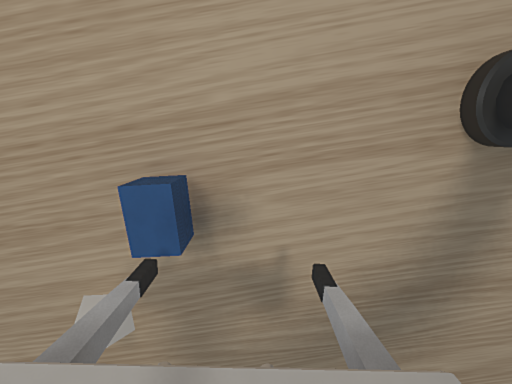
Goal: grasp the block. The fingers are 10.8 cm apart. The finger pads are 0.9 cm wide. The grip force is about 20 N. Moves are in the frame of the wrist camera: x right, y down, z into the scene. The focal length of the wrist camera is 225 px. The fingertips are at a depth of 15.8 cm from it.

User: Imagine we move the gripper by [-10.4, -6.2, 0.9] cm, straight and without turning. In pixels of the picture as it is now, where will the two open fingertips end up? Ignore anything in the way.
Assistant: [22, 179] and [169, 184]

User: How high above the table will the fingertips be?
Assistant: 7.1 cm

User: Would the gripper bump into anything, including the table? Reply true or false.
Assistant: false
